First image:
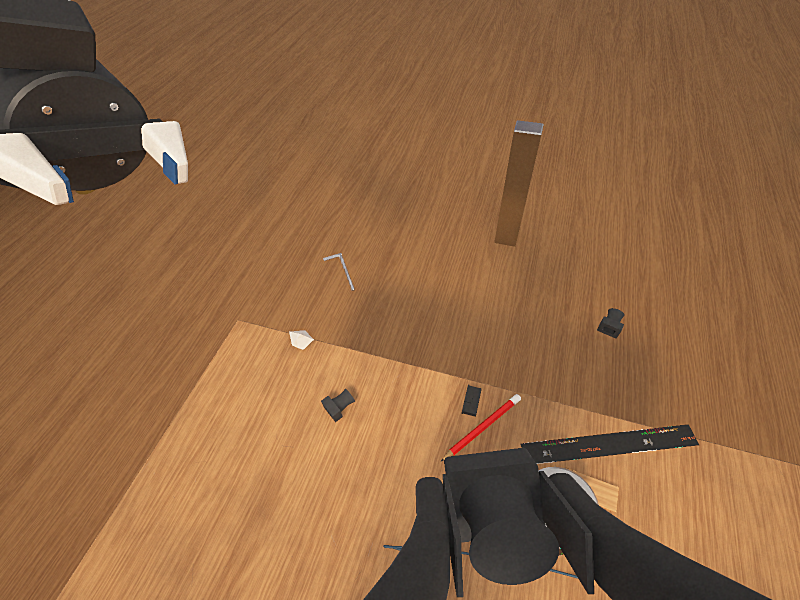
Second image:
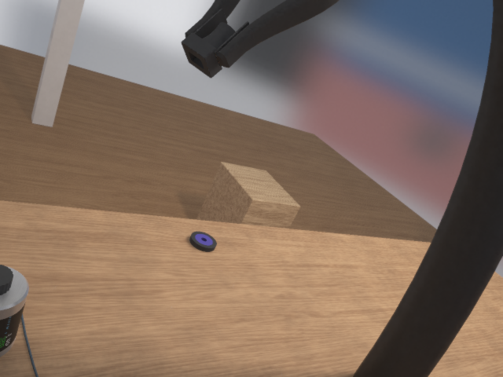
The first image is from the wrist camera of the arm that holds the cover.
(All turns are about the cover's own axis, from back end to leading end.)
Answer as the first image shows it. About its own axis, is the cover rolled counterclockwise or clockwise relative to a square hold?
Counterclockwise

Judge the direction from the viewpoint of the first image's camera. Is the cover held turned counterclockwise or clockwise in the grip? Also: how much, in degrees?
Counterclockwise, 5 degrees

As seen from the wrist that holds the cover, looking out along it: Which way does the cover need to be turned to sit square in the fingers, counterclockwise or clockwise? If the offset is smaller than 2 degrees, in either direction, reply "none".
Clockwise
